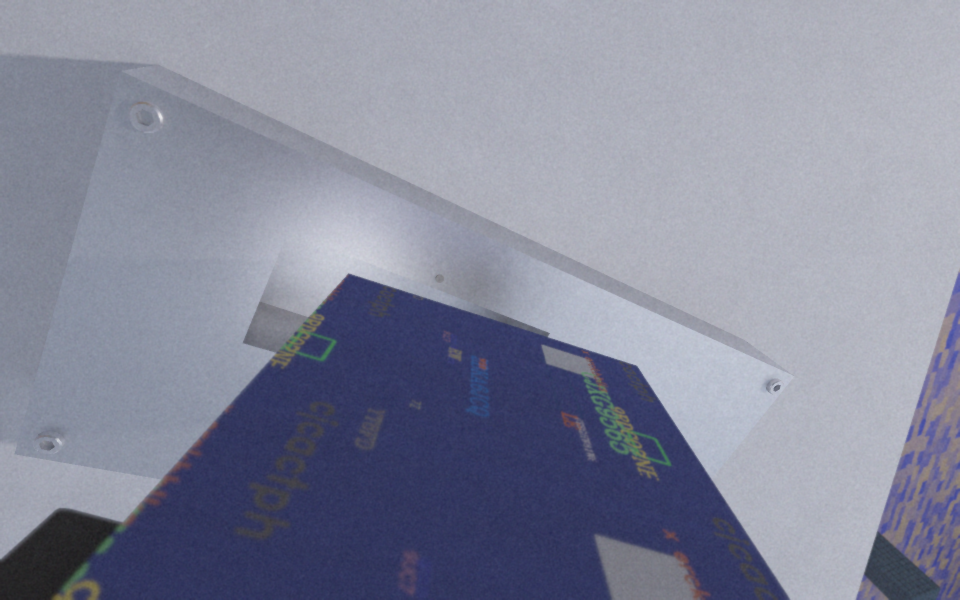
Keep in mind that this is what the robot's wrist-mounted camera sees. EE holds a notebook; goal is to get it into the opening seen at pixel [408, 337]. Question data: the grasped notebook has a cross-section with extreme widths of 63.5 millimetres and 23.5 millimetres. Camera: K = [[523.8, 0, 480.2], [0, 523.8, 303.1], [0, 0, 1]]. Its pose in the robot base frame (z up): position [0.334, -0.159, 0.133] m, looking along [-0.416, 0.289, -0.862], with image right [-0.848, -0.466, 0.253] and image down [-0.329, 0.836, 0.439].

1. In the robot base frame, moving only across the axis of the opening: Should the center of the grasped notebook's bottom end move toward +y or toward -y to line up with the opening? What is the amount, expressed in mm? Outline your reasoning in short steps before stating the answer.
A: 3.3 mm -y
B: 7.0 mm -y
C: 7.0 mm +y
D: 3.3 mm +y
Move to the right ≈ -12.5 mm, along [-0.72, -0.69, 0.00]
Move further from the camera ≈ -2.3 mm, along [-0.69, 0.72, 0.00]
y: -12.5 × -0.69 + -2.3 × 0.72 = 7.0 mm
Final answer: C
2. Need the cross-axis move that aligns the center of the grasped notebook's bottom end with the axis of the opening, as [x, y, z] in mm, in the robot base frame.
[10.7, 6.9, 0.0]
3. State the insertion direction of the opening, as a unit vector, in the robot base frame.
[0.00, 0.00, -1.00]
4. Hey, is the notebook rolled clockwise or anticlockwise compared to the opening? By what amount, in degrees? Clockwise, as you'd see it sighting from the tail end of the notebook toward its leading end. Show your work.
Across its leading end, its midline runs from [334, 324] to [615, 411]
Matched to the opening, that would run from [342, 303] to [604, 429]
So it's rolled about 9° anticlockwise
Final answer: anticlockwise, 9°
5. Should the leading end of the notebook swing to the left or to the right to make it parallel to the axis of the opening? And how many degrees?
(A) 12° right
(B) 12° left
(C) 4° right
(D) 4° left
B
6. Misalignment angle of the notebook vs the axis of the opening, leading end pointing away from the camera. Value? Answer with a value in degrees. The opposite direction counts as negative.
+12
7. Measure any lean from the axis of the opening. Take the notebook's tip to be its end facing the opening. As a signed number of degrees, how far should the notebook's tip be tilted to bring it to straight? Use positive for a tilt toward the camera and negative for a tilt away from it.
+12°
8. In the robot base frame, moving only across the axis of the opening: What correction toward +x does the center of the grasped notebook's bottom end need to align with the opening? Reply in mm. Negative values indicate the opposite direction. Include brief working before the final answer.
Move to the right ≈ -12.5 mm, along [-0.72, -0.69, 0.00]
Move further from the camera ≈ -2.3 mm, along [-0.69, 0.72, 0.00]
x: -12.5 × -0.72 + -2.3 × -0.69 = 10.6 mm
Final answer: +10.6
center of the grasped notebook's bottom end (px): [479, 369]
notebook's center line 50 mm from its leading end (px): [477, 545]
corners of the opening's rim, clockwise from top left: [288, 232], [550, 333], [498, 416], [242, 343]
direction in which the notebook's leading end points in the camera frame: [0.00, -0.32, 0.95]
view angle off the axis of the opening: 31°
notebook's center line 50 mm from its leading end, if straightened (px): [573, 575]
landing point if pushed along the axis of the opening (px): [460, 327]
